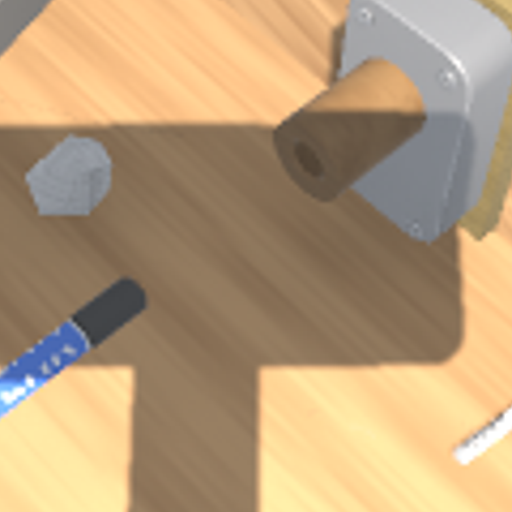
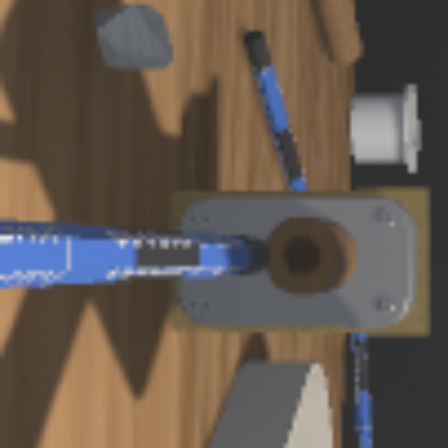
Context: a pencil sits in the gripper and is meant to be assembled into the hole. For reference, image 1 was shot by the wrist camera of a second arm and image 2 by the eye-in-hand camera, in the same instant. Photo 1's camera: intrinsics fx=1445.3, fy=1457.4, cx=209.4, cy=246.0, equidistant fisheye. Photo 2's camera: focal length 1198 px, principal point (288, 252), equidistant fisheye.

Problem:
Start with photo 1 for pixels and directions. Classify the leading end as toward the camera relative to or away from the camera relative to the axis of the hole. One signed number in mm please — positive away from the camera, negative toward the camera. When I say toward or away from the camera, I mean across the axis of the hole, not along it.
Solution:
+0.4
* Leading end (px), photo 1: (137, 290)
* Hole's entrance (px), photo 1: (306, 161)
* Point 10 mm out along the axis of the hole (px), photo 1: (270, 189)
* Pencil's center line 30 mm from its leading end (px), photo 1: (12, 384)
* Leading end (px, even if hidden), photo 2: (253, 255)
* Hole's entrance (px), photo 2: (301, 255)
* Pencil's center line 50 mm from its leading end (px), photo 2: (176, 254)
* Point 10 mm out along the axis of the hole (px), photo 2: (292, 255)
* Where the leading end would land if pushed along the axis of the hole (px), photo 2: (299, 254)
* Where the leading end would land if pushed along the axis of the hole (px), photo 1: (305, 162)
